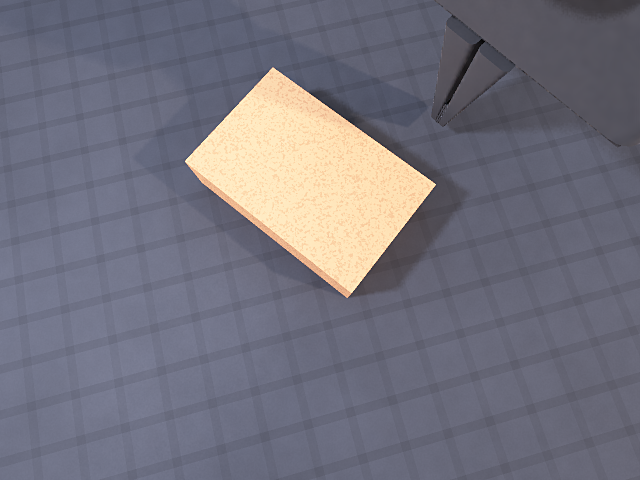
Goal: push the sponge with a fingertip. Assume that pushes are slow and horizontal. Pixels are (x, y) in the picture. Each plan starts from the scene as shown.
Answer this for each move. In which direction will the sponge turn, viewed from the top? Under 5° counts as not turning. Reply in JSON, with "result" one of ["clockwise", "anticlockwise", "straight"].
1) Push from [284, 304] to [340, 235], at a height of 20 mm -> {"result": "anticlockwise"}
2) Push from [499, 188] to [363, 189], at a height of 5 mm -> {"result": "clockwise"}
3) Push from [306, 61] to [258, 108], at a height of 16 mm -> {"result": "anticlockwise"}
